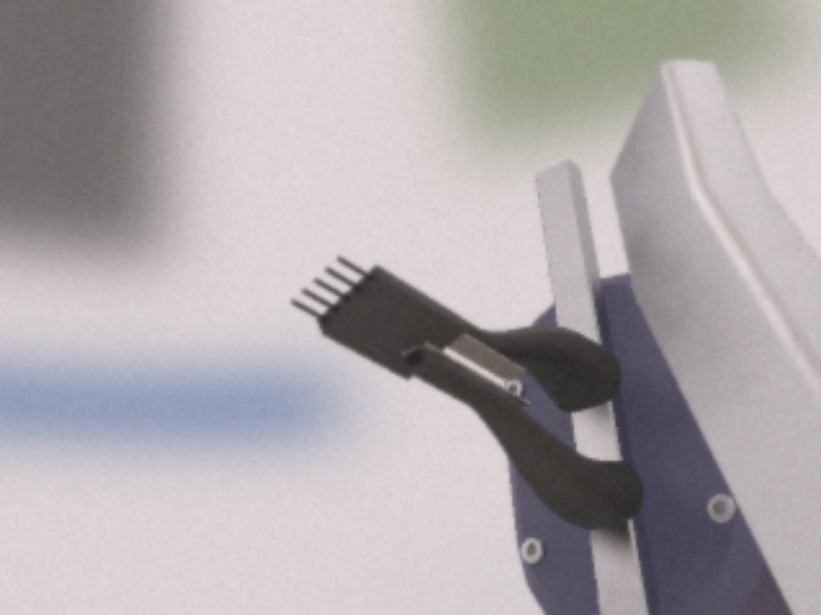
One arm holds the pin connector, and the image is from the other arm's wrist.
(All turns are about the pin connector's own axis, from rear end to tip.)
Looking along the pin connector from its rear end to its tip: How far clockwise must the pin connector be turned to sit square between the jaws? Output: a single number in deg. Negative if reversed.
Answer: -22

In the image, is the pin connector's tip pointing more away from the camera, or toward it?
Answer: toward

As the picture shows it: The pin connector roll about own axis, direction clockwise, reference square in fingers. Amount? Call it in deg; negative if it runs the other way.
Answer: -22

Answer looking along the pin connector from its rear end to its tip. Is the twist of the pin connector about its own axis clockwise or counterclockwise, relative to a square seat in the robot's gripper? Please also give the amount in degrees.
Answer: clockwise, 22 deg
